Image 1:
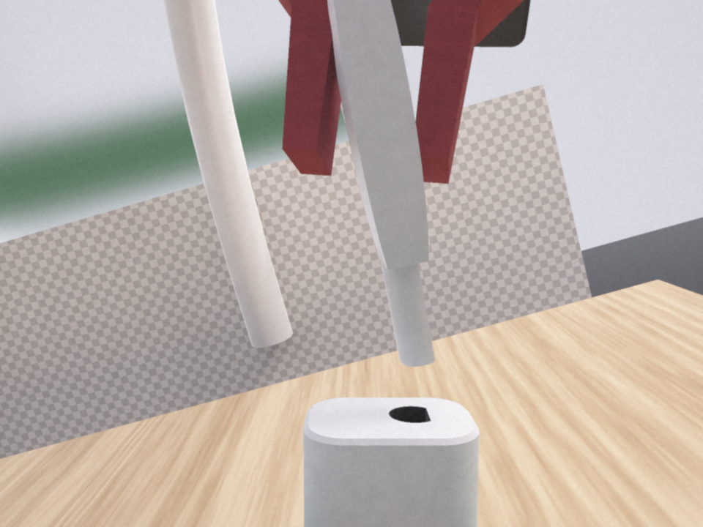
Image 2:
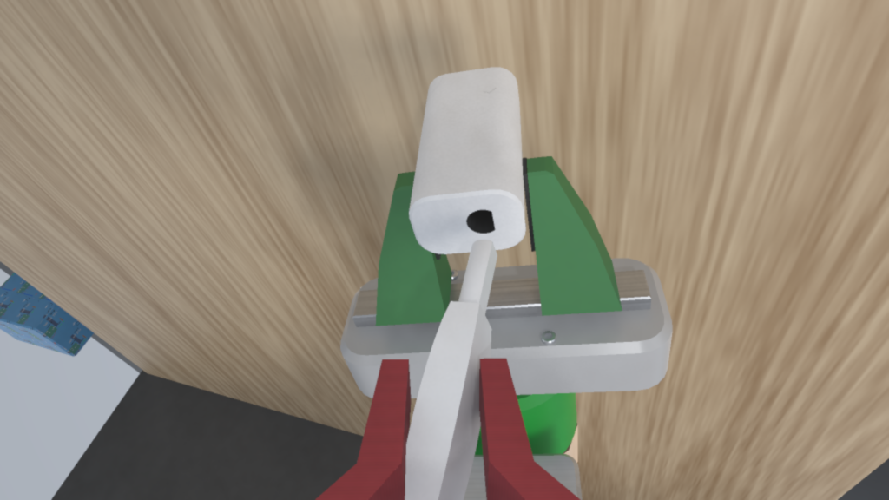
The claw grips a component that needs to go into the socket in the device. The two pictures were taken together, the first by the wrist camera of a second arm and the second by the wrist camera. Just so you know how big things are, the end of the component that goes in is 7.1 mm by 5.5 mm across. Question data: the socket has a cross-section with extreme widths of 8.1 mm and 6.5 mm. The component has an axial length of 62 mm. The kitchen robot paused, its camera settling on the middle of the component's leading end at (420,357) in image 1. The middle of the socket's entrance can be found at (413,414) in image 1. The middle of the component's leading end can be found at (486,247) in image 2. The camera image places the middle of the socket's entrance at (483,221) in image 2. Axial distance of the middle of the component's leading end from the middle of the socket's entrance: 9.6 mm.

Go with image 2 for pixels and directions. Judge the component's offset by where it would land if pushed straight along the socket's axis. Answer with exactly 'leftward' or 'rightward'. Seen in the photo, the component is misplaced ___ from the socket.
rightward

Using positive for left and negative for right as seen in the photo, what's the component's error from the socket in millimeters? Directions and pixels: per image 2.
-1.0 mm

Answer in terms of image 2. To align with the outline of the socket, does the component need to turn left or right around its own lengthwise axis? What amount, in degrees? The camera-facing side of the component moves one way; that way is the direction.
right, 4 degrees

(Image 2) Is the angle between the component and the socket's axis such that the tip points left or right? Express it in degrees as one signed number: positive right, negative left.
10

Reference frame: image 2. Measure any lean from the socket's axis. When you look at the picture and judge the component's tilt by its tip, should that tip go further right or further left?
The tip should go further left.

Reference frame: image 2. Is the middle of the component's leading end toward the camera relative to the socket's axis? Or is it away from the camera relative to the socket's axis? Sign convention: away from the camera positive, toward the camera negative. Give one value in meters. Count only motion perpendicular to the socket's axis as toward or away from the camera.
-0.0009

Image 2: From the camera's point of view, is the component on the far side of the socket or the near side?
The near side

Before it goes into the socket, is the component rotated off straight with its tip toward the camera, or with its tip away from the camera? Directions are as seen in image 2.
It's rotated with its tip toward the camera.

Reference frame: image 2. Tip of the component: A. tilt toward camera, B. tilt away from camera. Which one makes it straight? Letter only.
B

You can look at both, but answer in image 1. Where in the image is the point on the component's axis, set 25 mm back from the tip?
(394,214)

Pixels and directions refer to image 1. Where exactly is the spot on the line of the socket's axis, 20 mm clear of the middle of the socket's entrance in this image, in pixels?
(414,297)

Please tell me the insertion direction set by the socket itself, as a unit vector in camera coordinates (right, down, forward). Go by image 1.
[0.00, 1.00, 0.09]

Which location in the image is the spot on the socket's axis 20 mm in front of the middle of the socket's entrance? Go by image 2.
(481,284)

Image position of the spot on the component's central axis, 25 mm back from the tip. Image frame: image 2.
(465,345)

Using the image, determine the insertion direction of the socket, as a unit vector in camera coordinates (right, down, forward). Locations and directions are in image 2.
[0.07, -0.73, 0.68]

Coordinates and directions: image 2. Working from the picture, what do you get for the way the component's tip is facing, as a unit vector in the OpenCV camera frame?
[0.22, -0.83, 0.51]

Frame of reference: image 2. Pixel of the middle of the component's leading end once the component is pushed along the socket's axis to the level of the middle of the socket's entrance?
(487,219)

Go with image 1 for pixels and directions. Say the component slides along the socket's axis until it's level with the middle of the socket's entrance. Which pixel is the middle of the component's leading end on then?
(419,412)

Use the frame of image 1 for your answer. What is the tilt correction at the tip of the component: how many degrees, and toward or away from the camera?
10° toward the camera

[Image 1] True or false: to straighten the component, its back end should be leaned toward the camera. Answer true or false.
false
